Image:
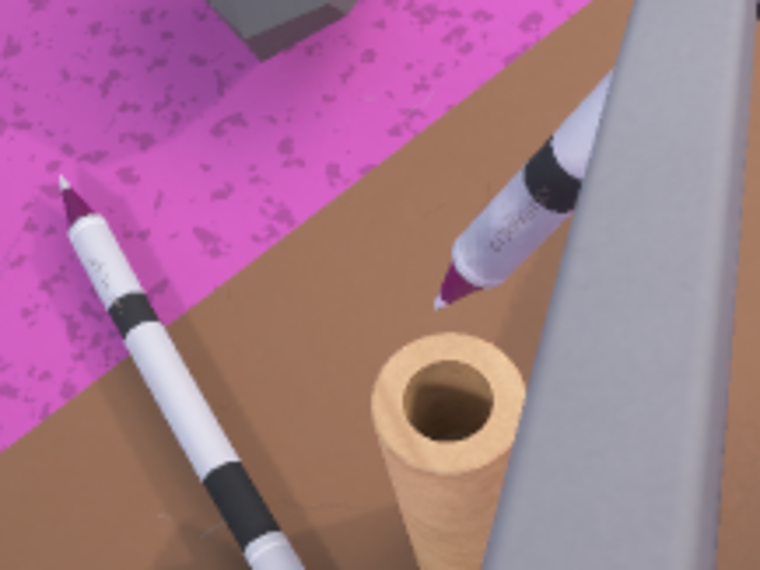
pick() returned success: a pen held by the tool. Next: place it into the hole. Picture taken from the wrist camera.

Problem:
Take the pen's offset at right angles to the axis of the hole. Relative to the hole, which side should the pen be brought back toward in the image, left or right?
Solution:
Left

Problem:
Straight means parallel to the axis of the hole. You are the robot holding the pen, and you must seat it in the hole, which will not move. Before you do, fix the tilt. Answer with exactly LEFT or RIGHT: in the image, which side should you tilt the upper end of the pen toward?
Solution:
LEFT

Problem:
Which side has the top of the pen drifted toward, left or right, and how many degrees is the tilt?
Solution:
Right, 30°

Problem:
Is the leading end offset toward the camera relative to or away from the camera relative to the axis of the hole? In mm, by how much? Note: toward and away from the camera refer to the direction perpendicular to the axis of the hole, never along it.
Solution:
1 mm toward

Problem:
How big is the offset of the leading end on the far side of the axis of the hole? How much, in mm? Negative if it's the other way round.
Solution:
-1
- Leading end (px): [436, 306]
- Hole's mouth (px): [448, 401]
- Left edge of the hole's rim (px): [403, 409]
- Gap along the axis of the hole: 30 mm
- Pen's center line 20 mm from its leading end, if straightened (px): [420, 225]
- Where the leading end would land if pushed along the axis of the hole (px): [456, 406]
